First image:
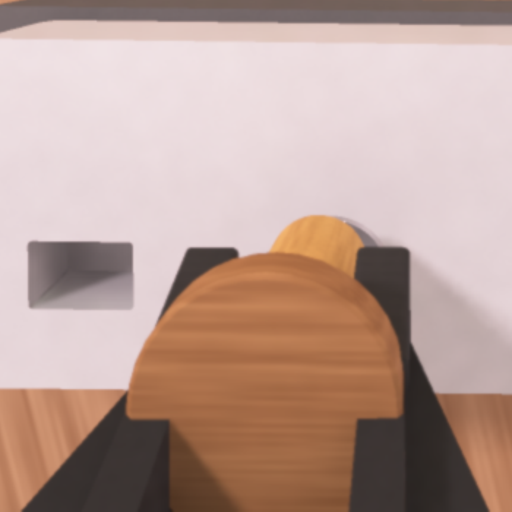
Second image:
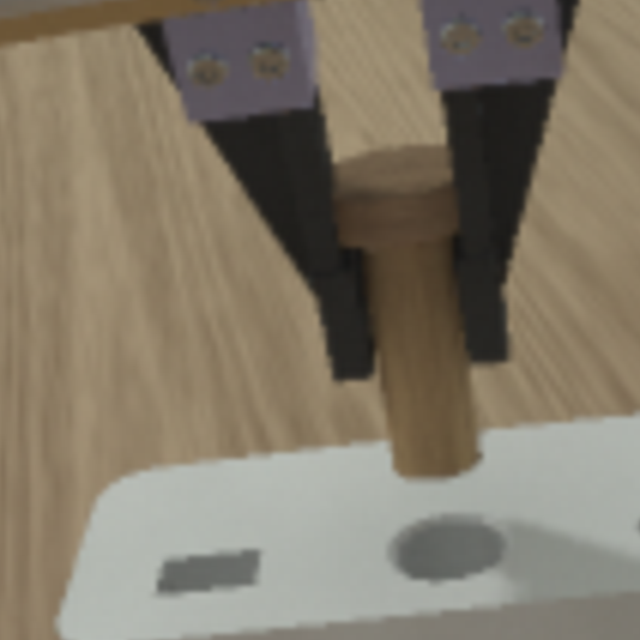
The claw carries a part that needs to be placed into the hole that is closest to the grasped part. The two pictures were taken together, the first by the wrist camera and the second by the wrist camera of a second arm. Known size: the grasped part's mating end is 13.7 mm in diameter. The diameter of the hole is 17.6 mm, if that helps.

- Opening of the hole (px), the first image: (329, 278)
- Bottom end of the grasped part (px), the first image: (318, 263)
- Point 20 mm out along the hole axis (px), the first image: (314, 334)
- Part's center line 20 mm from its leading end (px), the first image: (300, 312)
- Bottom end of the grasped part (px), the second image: (437, 461)
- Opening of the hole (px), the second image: (449, 546)
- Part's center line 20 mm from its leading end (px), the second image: (420, 340)
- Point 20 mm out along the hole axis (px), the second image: (432, 432)
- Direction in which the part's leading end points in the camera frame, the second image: [0.10, 0.84, 0.54]
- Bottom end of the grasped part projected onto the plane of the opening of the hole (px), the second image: (447, 524)
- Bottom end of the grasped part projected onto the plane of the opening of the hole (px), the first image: (326, 236)
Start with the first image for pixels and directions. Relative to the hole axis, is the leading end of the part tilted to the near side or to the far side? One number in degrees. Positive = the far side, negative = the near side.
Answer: 4
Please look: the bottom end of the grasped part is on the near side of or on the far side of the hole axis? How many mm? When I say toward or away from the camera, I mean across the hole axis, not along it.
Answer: Near side, 6.1 mm
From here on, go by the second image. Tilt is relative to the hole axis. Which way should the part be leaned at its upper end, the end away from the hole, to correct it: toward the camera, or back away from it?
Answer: Toward the camera
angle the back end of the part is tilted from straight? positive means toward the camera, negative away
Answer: -4°
